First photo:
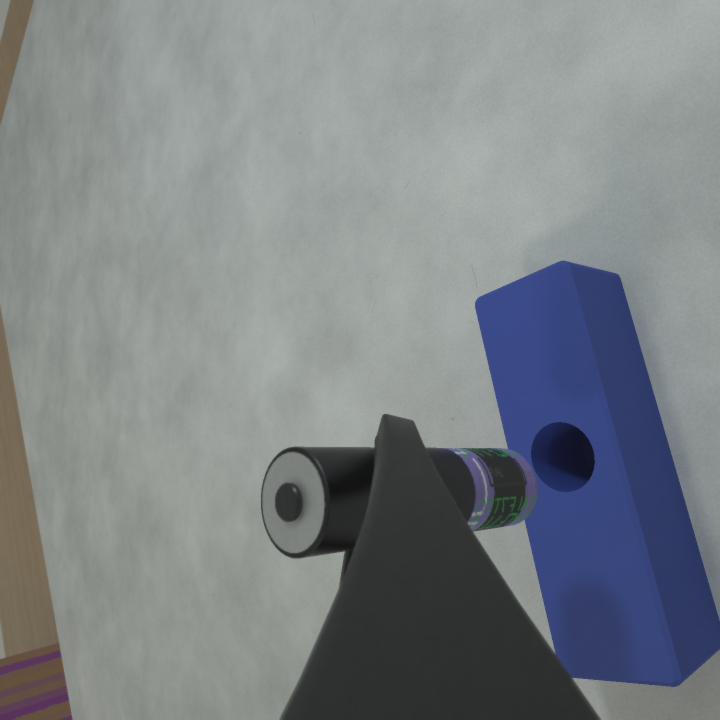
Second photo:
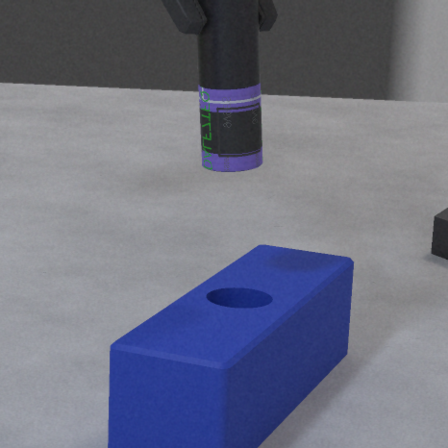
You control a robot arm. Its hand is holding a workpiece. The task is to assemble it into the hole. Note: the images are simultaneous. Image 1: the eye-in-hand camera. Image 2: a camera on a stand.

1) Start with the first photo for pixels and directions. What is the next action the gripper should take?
Swing the workpiece's back end 4° down in the image and 3° away from the camera, pivoting on its leading end. Move the workpiece 4.7 mm up in the image and 6.0 mm away from the camera. Then slide it straight in.
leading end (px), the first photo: (503, 486)
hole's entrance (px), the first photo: (561, 456)
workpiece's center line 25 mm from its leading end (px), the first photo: (439, 491)
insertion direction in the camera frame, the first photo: [0.73, 0.02, 0.68]
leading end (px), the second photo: (232, 164)
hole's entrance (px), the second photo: (239, 297)
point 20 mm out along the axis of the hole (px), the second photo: (242, 234)
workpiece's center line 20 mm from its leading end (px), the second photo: (230, 99)
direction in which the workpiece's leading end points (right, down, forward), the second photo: [0.05, 0.95, 0.32]
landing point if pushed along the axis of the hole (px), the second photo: (226, 290)
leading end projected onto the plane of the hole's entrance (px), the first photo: (584, 469)

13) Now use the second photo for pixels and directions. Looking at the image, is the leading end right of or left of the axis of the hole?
left

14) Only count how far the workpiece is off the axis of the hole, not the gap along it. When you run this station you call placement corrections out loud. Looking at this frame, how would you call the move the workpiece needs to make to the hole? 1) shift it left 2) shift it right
2
